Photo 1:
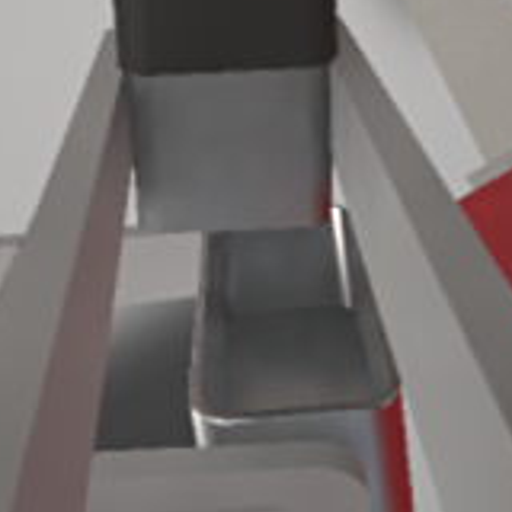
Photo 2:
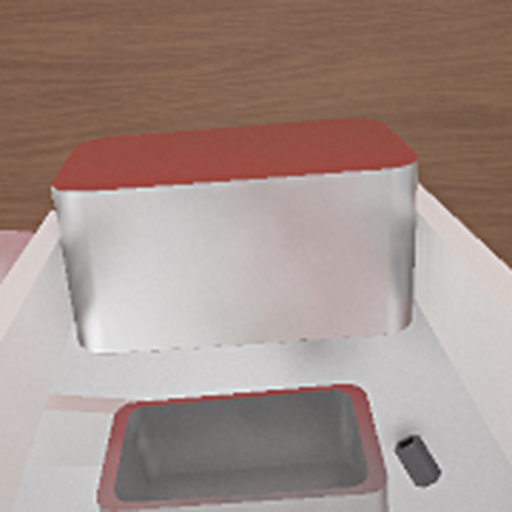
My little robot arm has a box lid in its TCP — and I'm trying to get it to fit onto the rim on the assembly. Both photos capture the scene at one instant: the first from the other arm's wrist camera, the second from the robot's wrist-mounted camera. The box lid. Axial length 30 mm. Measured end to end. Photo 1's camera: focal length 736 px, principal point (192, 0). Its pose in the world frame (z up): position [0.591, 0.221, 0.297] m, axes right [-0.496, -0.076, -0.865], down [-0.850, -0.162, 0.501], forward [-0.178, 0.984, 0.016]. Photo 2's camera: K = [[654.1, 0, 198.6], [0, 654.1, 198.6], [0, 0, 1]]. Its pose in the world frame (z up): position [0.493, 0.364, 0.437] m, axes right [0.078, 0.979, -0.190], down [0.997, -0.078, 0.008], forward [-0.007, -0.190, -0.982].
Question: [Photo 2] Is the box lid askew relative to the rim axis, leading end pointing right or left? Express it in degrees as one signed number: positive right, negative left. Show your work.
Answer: Leading end at (240, 297)
20 mm back along its center line: (233, 201)
If it were straight, that would be at (226, 206)
The difference has a component of 8.6 px right
At about 5.53 px/mm, that's 8.6 / 5.53 = 1.6 mm
Its back end leans asin(1.6 / 20) = 5° that way, so its leading end points left
=> -5
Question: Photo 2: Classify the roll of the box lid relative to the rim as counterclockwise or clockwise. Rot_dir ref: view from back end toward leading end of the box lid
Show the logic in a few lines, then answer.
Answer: Across its leading end, its midline runs from (87, 308) to (395, 287)
Matched to the rim, that would run from (88, 304) to (397, 290)
So it's rolled about 3° counterclockwise
=> Counterclockwise
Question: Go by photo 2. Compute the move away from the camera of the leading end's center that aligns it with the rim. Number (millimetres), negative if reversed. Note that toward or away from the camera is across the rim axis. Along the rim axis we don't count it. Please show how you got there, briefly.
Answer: Photo 2: leading end at (240, 297), rim at (238, 442)
Photo 1: leading end at (283, 290), rim at (229, 155)
Let g be the gap along the axis, d the offset away from photo 2's camera, and s the offset to the right in photo 2
s ≈ 5.1 mm
In photo 2 it looks 25.7 mm out along the axis: 0.69 g + 0.72 d - 0.02 s = 25.7
In photo 1 it looks 8.8 mm across the axis (right is positive): 1.0 d + 0.09 s = 8.8
Solving: g = 28.7 mm, d = 8.3 mm
=> -8.3
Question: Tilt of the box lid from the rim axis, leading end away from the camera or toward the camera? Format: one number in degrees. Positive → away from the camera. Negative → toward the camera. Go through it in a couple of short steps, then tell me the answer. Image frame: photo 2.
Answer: If it were straight, the box lid would be seen about 55° from end-on
It's seen about 61° from end-on
Its back end leans 61 - 55 = 6° away from the camera, so its leading end points toward the camera
=> -6
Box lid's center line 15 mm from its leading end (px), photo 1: (293, 358)
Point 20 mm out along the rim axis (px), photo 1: (234, 261)
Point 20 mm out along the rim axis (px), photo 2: (224, 365)
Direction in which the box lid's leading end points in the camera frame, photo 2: [0.08, 0.93, 0.35]
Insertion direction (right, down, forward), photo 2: [0.15, 0.89, 0.43]
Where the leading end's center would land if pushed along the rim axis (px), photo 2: (257, 408)
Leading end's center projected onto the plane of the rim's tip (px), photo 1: (278, 144)
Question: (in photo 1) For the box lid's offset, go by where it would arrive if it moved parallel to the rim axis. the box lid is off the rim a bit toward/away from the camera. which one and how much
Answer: away, 4.7 mm
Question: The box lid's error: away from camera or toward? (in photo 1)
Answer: Away from the camera.
